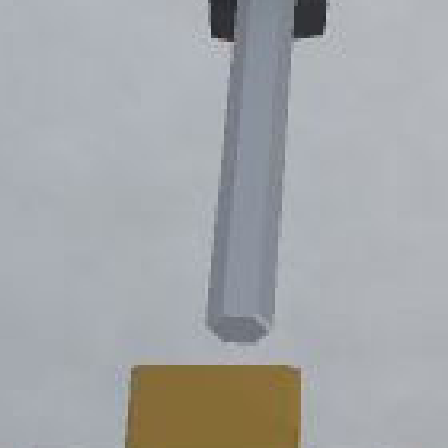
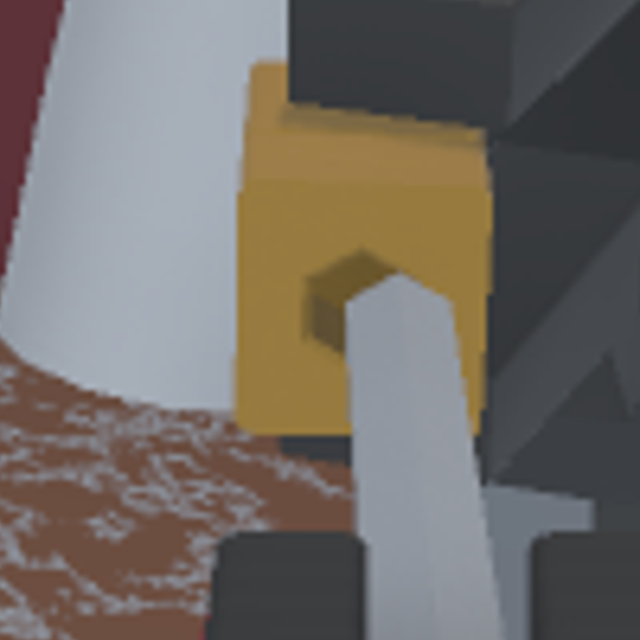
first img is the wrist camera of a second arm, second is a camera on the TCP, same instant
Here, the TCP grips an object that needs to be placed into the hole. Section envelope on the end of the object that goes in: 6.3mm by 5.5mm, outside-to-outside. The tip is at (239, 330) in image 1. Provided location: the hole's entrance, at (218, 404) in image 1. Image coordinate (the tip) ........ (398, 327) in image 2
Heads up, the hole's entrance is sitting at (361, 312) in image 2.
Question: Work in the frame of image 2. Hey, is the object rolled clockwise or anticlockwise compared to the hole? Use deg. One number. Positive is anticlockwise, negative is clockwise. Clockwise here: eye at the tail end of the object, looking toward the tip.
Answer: 3

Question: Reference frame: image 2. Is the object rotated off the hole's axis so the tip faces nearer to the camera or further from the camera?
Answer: Further

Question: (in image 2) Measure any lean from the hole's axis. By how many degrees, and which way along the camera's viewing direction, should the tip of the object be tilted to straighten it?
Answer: 2° toward the camera

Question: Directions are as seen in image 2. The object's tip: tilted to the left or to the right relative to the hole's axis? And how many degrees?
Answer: 1° left

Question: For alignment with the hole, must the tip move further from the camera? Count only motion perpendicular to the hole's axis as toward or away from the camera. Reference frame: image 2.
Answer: Yes

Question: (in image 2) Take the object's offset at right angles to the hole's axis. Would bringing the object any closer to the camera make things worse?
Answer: Yes
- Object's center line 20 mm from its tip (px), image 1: (253, 159)
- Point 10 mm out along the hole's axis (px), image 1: (222, 311)
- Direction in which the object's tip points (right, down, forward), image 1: [-0.04, 0.81, -0.58]
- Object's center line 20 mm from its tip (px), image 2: (412, 461)
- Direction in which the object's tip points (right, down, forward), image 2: [-0.04, -0.40, 0.91]
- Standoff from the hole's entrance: 6.8 mm
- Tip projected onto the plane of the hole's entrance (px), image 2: (395, 284)
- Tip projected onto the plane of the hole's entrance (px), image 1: (236, 394)

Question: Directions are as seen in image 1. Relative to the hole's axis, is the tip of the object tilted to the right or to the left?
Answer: Left
